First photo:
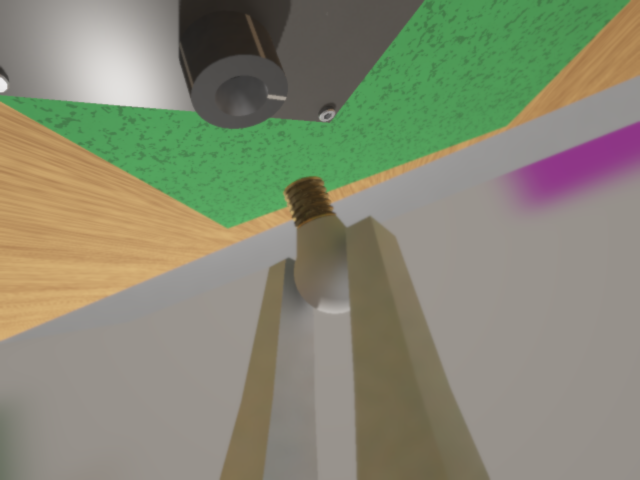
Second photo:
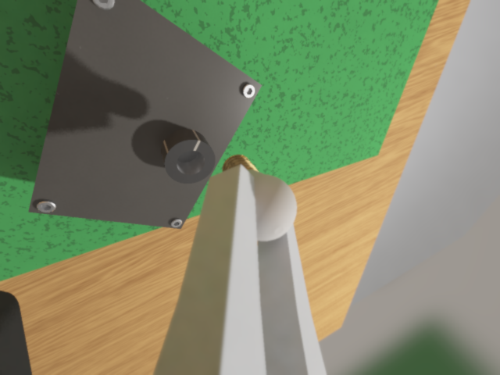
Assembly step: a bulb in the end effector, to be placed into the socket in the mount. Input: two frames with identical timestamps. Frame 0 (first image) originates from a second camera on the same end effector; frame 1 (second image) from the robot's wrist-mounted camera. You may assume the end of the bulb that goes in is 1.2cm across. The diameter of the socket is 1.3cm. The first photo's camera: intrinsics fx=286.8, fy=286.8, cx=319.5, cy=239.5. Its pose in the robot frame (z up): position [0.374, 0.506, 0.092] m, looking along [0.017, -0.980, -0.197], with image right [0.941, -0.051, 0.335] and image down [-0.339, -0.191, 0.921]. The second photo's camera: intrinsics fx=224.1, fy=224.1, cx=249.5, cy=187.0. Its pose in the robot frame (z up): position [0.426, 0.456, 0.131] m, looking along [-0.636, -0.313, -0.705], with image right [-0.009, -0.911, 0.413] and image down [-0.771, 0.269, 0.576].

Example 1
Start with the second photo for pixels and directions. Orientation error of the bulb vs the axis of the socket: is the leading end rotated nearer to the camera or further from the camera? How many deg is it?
1 degree further

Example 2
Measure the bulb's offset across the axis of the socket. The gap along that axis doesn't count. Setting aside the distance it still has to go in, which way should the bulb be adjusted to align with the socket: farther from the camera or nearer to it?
Farther

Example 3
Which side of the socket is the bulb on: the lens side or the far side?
the lens side

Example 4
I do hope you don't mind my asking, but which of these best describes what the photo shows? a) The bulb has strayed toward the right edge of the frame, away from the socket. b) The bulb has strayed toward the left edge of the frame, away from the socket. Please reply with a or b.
a

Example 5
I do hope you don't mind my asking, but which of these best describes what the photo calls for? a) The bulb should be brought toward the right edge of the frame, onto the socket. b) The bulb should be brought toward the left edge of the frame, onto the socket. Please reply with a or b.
b
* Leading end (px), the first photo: (302, 186)
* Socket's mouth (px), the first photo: (242, 97)
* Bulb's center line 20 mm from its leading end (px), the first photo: (327, 253)
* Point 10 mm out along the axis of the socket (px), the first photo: (254, 132)
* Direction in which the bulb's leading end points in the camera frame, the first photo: [-0.34, -0.92, 0.22]
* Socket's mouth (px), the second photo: (191, 163)
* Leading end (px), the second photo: (235, 166)
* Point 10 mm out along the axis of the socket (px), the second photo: (196, 174)
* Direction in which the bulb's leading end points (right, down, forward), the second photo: [-0.40, -0.58, 0.71]
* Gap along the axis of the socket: 21.2 mm
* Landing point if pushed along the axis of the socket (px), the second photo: (218, 143)
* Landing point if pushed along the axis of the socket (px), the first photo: (279, 122)

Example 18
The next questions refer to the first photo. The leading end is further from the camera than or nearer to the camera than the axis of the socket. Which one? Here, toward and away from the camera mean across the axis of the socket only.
Further

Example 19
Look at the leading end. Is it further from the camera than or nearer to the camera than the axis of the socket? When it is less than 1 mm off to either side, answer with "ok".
Further

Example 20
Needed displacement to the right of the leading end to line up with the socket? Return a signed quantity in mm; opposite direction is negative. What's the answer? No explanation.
-7.1
